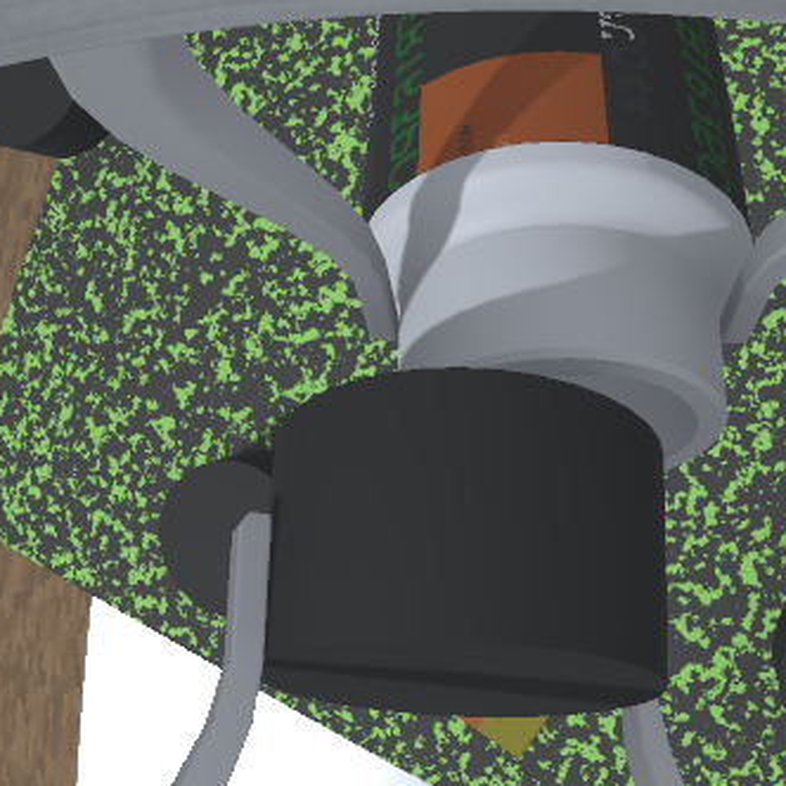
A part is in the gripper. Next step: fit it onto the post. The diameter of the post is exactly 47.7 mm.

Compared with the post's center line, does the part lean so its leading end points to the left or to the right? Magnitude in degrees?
right, 1°
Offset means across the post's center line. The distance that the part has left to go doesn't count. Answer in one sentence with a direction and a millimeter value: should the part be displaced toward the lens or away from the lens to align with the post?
It should be displaced 5.8 mm away from the lens.
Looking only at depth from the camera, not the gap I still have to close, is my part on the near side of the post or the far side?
It's on the near side.
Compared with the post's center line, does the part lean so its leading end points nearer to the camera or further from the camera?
further
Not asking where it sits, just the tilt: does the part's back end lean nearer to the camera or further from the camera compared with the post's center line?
nearer
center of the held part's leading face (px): (468,458)
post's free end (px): (562,431)
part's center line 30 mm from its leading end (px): (460,675)
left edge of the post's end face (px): (403,432)
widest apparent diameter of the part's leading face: 386 px
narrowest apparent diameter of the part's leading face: 155 px
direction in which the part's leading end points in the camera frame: [0.04, -0.98, 0.21]
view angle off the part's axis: 67°
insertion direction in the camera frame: [0.02, -0.98, 0.19]
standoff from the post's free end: 6.5 mm
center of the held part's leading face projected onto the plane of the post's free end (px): (469,415)
